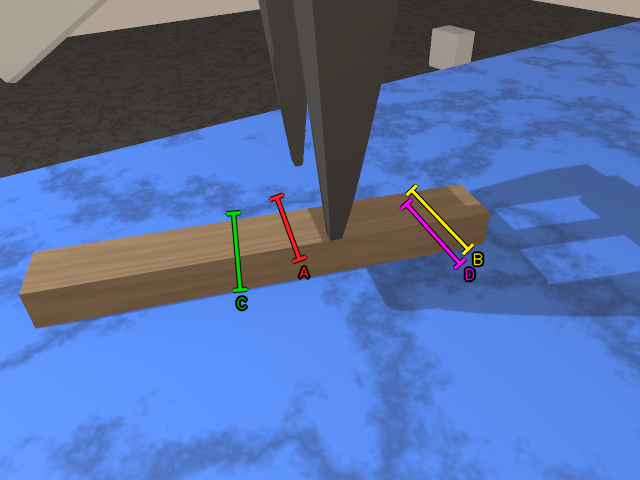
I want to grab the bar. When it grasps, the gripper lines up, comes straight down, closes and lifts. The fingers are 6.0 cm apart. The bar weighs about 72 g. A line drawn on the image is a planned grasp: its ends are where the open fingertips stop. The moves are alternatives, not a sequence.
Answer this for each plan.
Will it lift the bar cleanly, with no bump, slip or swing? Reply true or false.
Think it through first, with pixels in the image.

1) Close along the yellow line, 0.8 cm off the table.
Open fingertips: (411, 190) and (468, 249)
Way in: clear.
The fingers overlap it by 1.1 cm from their tips.
Width at the pads: 2.9 cm
Once gripped, the pads press on it head-on.
Weight: about 72 g
Center of mass: (272, 248), 8.8 cm horizontally from the middle of where it's gripped
The pads can hold that.
Answer: true

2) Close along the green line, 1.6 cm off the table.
Open fingertips: (233, 213) and (240, 289)
Way in: clear.
The fingers overlap it by 0.3 cm from their tips.
Width at the pads: 3.0 cm
Once gripped, the pads press on it about 5° from head-on.
Weight: about 72 g
Center of mass: (272, 248), 1.6 cm horizontally from the middle of where it's gripped
The pads can hold that.
Answer: true
